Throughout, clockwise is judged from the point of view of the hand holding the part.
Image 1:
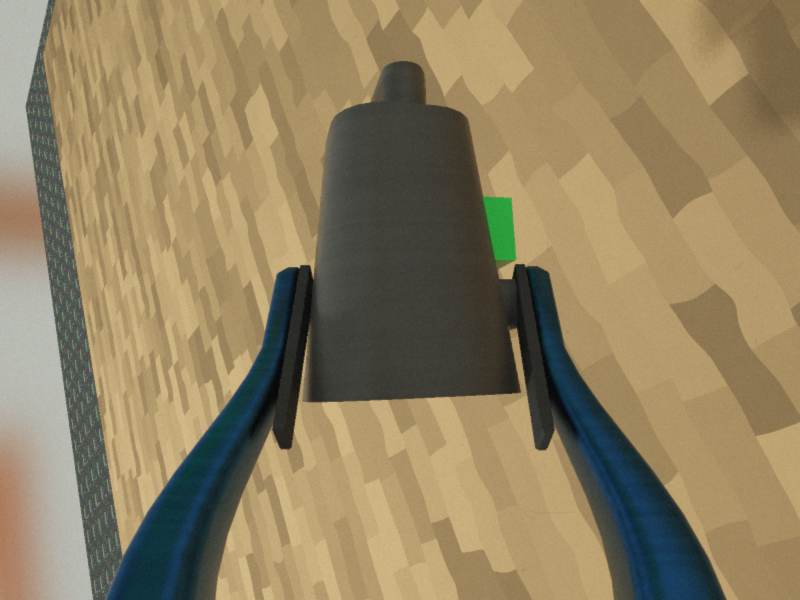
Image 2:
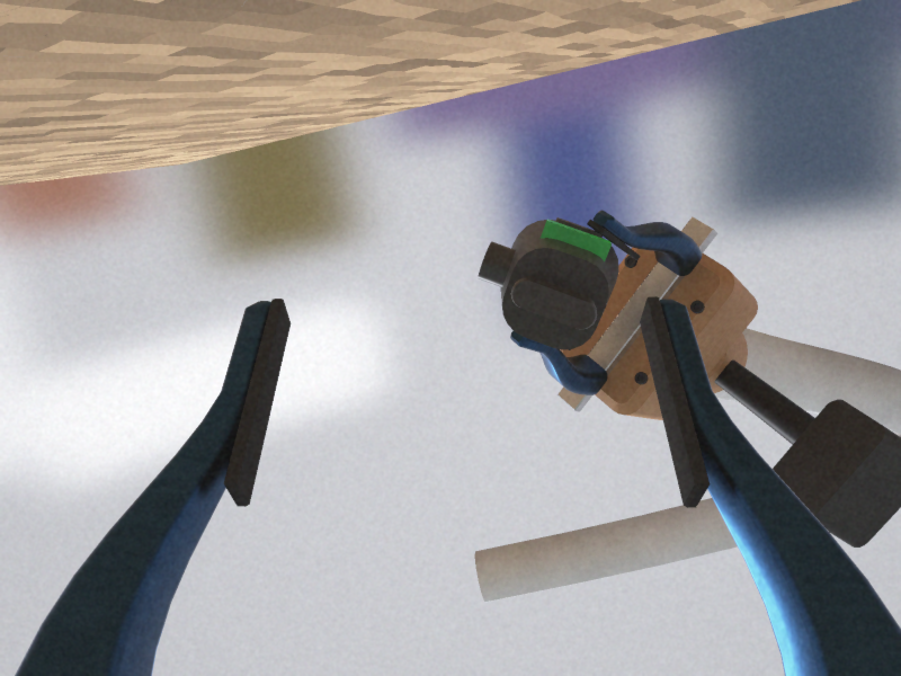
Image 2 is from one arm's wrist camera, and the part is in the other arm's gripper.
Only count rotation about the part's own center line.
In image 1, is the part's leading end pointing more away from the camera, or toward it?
away

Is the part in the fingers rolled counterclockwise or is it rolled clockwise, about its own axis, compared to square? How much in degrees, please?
14.6° clockwise

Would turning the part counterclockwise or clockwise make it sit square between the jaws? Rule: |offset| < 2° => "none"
counterclockwise
